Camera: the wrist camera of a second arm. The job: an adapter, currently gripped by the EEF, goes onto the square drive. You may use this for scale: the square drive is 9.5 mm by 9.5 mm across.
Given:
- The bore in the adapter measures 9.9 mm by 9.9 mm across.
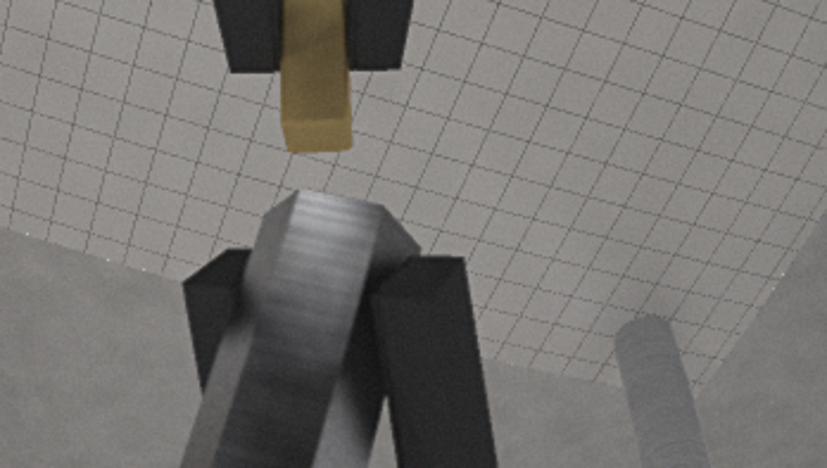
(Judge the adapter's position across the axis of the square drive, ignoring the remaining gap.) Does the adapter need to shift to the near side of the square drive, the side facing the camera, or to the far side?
far
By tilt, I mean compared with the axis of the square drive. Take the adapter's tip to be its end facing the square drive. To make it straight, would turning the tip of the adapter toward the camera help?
Yes
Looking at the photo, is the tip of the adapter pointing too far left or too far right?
It's pointing too far right.
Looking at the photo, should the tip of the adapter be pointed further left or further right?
It should be pointed further left.
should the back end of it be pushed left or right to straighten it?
right
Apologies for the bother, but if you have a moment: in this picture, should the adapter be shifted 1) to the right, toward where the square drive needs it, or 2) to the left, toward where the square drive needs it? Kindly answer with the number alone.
2
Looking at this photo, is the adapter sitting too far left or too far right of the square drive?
It's sitting too far right.
